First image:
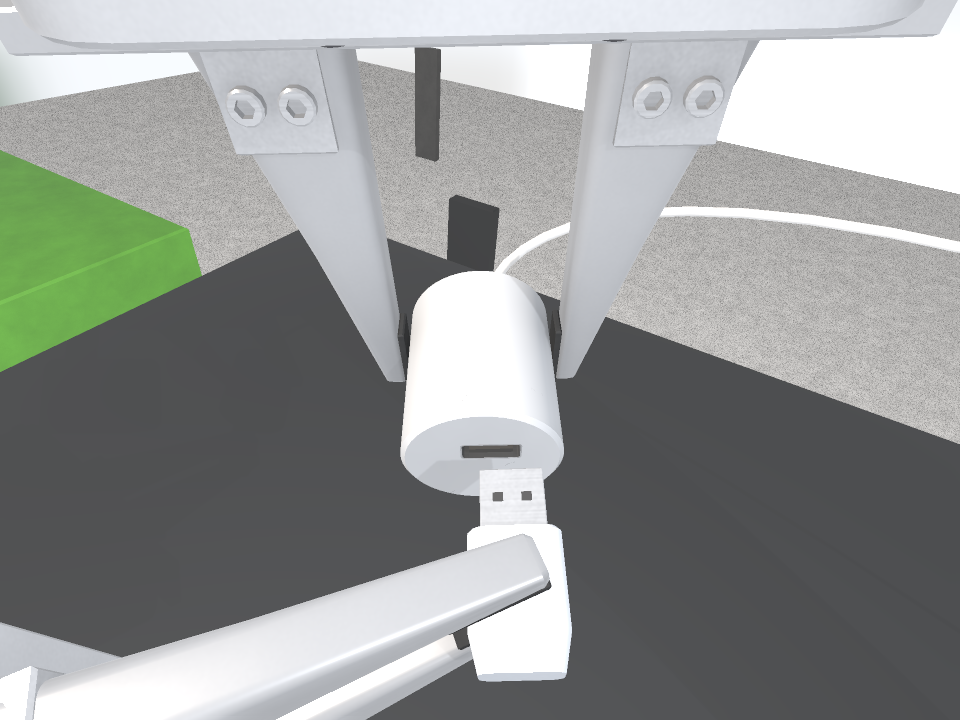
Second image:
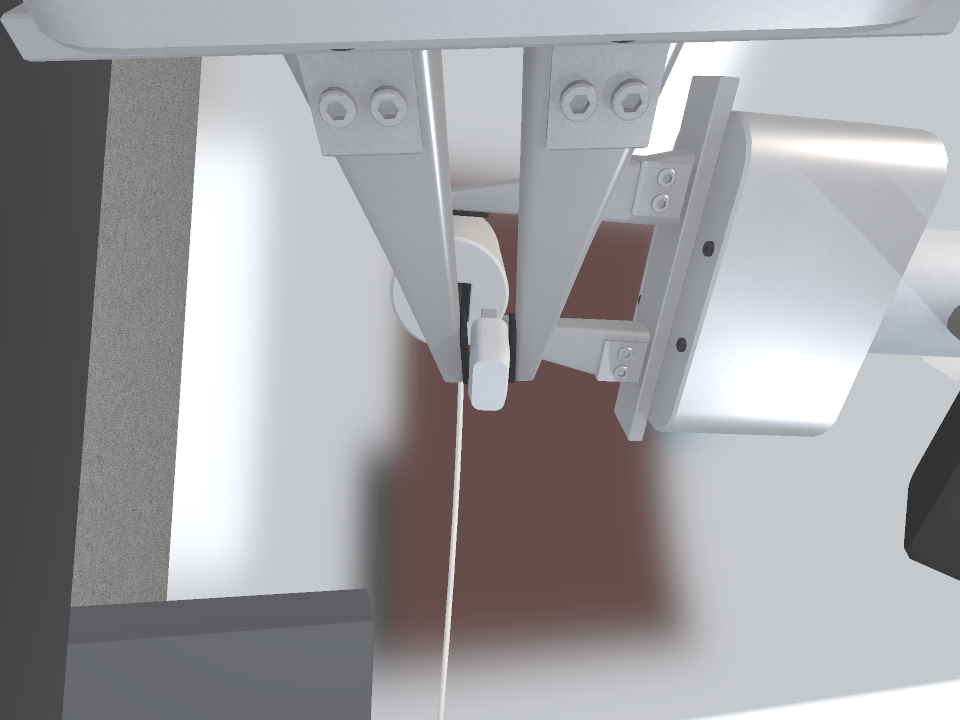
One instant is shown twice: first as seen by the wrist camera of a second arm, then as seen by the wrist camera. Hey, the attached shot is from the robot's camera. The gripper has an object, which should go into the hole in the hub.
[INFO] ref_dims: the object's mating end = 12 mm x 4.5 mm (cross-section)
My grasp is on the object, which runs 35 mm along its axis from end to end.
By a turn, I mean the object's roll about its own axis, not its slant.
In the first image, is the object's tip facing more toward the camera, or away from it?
Away
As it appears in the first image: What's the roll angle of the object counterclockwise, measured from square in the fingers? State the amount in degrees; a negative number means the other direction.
-4
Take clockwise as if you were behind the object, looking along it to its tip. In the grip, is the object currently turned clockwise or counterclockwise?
Clockwise
